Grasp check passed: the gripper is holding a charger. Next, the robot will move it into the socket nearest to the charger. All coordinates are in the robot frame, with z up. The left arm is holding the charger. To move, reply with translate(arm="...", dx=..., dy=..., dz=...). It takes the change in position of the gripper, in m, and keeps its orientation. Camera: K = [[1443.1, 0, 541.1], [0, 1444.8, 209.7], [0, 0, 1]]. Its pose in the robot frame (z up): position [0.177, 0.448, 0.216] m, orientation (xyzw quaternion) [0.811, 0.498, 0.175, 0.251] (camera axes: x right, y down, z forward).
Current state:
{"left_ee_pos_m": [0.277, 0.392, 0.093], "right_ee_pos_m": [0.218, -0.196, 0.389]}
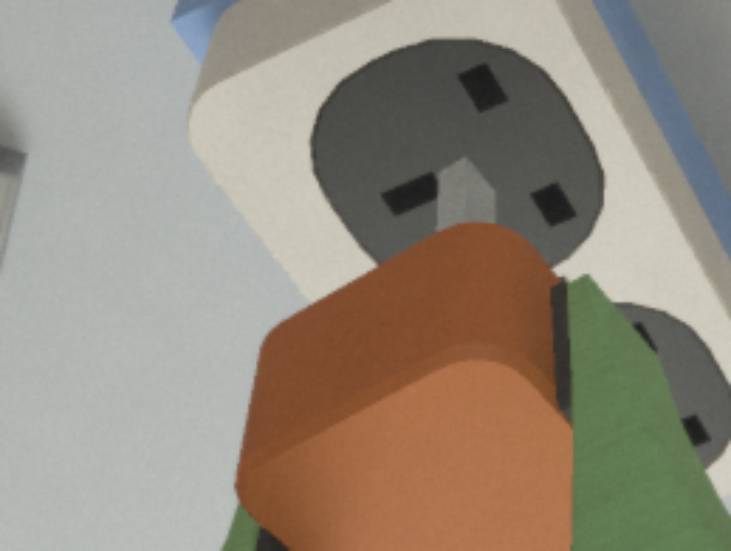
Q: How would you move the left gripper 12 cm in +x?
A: translate(arm="left", dx=0.120, dy=0.000, dz=0.000)
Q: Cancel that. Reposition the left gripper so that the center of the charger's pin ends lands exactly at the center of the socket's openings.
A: translate(arm="left", dx=0.000, dy=0.000, dz=-0.023)
